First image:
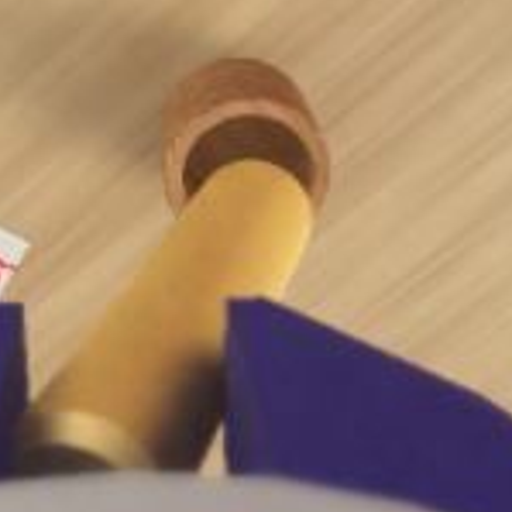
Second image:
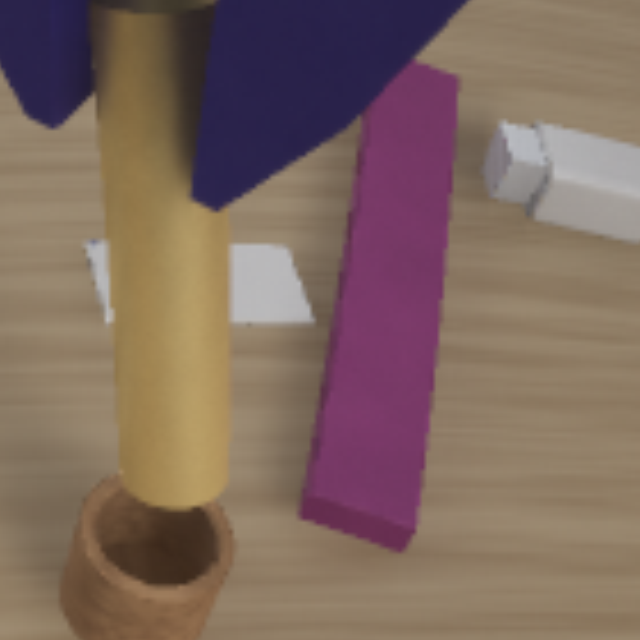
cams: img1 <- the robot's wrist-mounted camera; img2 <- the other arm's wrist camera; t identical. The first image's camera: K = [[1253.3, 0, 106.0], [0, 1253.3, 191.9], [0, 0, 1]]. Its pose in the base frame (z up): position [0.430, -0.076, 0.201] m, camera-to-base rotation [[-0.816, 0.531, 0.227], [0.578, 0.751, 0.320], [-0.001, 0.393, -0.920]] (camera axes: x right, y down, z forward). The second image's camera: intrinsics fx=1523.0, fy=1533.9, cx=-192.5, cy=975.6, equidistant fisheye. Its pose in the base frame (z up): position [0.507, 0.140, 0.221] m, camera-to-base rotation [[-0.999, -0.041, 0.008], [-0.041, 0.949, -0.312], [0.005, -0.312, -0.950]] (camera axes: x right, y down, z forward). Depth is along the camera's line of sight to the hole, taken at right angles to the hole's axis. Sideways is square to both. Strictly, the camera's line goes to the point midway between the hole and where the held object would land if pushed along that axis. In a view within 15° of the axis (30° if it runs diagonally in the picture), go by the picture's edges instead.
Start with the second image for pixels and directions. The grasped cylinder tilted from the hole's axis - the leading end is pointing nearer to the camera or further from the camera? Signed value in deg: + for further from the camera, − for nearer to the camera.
-10
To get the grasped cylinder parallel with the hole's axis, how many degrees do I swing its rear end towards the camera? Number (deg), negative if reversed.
10
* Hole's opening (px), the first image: (247, 177)
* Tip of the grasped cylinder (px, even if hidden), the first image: (256, 211)
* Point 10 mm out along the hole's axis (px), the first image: (254, 203)
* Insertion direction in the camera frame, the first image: [0.00, -0.39, 0.92]
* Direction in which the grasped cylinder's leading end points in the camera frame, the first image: [0.30, -0.30, 0.91]
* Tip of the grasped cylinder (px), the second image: (174, 482)
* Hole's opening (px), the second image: (157, 531)
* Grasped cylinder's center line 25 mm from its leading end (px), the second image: (171, 350)
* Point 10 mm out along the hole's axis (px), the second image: (170, 495)
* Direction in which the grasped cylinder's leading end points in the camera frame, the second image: [0.18, 0.53, 0.83]
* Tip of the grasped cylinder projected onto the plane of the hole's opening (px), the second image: (157, 531)
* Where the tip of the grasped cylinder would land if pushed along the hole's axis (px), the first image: (246, 177)
